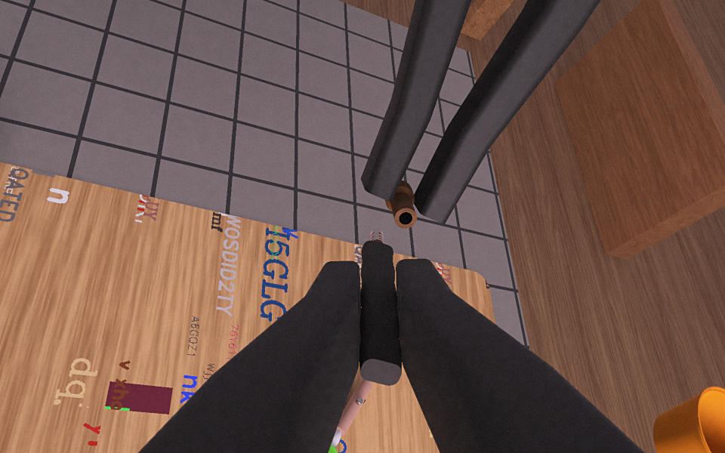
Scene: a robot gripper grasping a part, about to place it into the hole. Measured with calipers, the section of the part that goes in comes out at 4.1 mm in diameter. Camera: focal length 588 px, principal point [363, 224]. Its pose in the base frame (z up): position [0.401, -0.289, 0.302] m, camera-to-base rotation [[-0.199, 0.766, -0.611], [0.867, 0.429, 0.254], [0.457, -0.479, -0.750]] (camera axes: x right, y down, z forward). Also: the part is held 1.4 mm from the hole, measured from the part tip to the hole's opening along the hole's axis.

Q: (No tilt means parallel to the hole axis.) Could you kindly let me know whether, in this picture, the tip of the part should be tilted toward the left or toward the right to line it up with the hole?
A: The tip should be tilted toward the left.
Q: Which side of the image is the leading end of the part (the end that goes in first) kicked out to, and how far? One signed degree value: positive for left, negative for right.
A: -4°
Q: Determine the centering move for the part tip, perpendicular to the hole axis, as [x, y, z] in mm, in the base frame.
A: [-4.4, 6.0, 7.6]
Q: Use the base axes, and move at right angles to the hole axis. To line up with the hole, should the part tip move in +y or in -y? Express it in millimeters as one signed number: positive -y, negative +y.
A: -6
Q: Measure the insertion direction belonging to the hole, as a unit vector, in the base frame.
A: [-0.86, 0.00, -0.51]
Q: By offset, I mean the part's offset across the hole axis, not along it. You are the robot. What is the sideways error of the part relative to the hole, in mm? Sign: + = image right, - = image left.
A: -10 mm
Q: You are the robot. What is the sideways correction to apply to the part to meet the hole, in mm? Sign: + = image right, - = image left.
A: +10 mm
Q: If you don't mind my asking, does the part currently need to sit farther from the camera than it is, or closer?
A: closer
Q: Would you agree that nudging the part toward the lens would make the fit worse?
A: No
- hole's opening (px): [405, 218]
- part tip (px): [376, 233]
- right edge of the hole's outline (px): [412, 216]
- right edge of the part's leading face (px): [382, 232]
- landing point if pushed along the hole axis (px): [376, 231]
